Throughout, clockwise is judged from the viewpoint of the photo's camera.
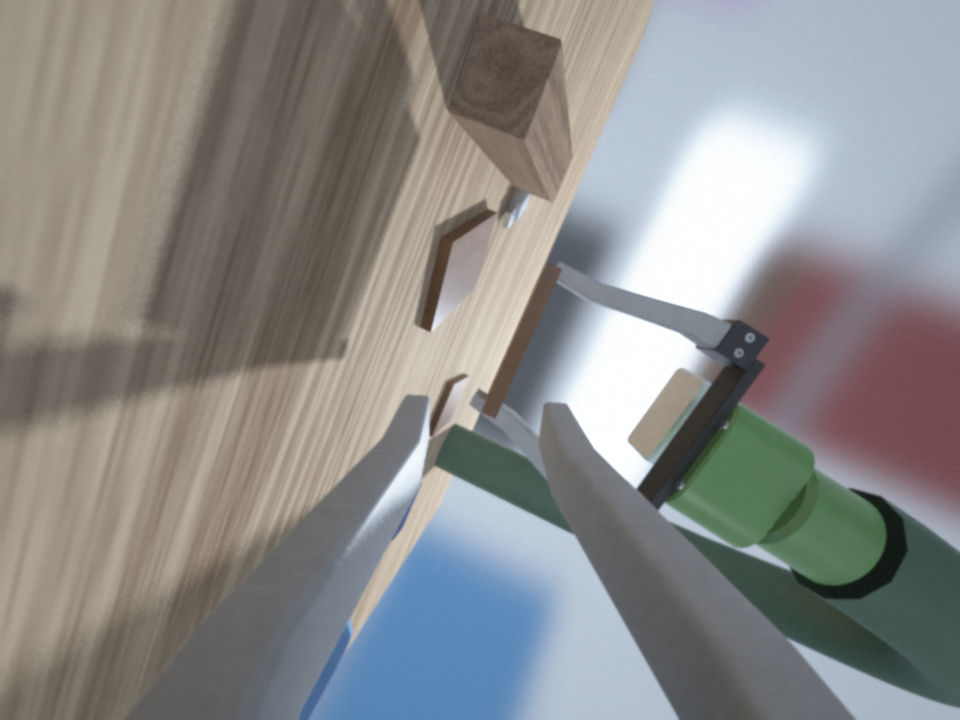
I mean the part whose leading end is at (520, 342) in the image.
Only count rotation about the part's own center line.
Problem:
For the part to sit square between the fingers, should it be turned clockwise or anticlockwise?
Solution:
Clockwise

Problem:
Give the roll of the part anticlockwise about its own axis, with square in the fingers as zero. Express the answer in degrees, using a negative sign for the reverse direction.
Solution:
8.9
